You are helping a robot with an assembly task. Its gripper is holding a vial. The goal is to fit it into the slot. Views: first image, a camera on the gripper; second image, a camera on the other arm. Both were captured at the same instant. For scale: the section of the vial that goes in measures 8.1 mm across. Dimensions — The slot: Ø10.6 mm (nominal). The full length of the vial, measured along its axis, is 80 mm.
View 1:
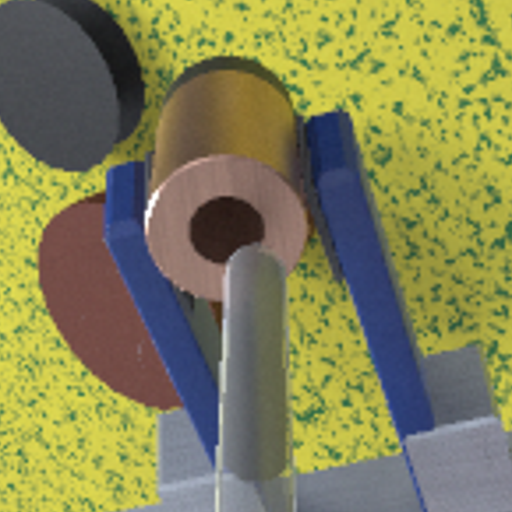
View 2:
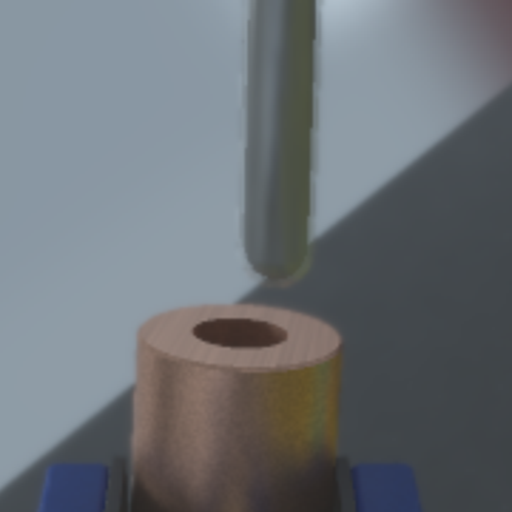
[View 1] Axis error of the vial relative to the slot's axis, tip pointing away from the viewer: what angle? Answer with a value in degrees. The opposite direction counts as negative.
-2
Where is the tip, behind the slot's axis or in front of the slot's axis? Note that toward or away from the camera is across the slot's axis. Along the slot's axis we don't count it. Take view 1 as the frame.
behind
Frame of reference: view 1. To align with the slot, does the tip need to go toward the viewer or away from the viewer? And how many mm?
1.6 mm toward
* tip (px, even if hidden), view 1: (255, 260)
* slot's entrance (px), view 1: (226, 231)
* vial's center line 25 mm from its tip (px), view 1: (255, 360)
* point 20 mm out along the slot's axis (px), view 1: (226, 298)
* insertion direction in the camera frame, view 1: [0.02, -0.40, 0.92]
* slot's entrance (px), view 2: (240, 332)
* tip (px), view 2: (274, 285)
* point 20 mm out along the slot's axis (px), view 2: (248, 152)
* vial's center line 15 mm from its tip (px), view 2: (278, 146)
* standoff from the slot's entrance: 6.2 mm
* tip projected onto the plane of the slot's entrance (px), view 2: (271, 341)
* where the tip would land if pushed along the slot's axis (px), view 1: (255, 240)
